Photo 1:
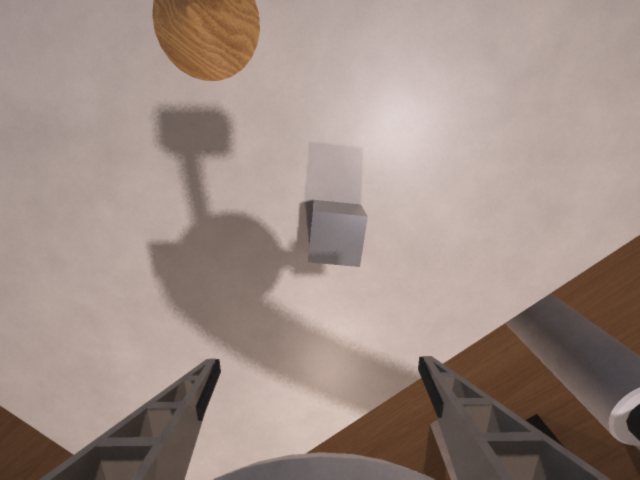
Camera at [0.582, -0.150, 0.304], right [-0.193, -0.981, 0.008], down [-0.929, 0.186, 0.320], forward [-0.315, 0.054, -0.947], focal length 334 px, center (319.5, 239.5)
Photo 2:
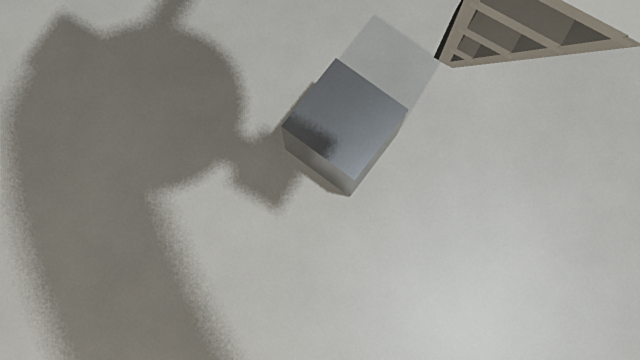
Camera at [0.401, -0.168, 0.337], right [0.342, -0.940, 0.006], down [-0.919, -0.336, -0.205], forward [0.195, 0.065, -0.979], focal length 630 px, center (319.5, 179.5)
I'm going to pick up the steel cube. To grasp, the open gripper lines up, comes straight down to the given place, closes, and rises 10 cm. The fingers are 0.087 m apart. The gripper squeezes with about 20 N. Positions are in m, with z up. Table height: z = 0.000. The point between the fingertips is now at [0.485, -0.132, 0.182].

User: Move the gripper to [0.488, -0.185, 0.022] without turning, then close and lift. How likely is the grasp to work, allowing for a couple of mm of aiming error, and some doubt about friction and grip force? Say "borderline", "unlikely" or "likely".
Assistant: unlikely
